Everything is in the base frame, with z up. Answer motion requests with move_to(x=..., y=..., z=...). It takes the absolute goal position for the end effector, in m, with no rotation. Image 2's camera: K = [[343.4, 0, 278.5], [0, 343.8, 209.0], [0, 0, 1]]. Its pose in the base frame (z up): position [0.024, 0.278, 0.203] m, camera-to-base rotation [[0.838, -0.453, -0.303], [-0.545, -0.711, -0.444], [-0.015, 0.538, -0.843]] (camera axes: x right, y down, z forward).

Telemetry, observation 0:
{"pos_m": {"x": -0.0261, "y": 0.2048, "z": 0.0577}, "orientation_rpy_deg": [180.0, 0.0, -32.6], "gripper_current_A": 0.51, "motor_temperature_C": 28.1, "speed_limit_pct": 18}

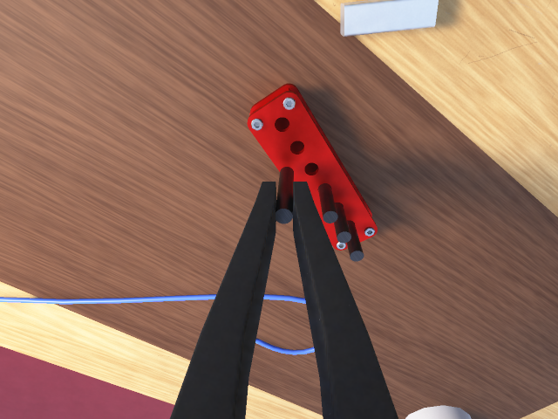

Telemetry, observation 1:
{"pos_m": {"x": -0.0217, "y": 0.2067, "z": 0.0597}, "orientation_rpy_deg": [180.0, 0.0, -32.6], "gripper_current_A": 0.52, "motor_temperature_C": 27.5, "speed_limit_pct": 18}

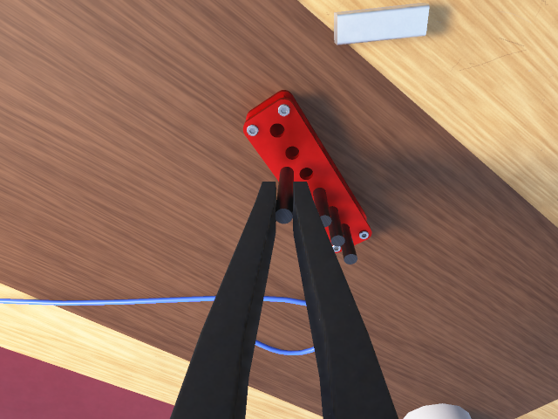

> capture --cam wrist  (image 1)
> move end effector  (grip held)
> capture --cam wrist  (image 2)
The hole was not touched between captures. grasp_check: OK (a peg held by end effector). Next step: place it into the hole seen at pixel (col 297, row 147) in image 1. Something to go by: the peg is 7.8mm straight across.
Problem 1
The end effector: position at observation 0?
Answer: {"x": -0.0261, "y": 0.2048, "z": 0.0577}
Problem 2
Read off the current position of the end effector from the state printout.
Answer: {"x": -0.0217, "y": 0.2067, "z": 0.0597}
